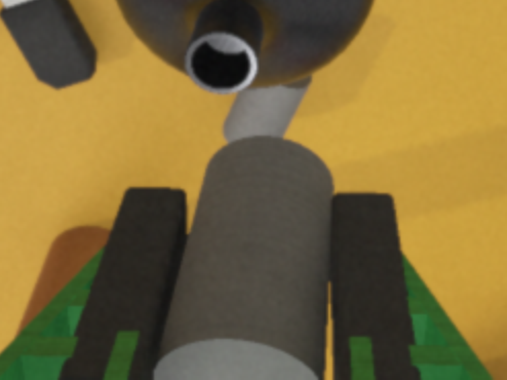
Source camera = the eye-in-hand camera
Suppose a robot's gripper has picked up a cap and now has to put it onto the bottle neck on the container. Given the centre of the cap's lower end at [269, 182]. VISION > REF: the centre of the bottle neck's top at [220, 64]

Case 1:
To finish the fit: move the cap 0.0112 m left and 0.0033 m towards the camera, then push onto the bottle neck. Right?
Not yet. Swing the cap's back end 6° towards the camera, pivoting on its leading end. Then make that move, and guide it straight on.
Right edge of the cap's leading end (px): [333, 194]
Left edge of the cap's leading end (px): [205, 171]
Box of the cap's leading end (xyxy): [204, 134, 333, 227]
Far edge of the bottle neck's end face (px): [216, 94]
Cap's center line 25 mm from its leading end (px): [244, 351]
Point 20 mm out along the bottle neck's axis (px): [202, 140]
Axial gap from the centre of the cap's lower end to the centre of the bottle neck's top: 0.0231 m
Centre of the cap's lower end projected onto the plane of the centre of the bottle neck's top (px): [279, 89]
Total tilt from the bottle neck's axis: 6°
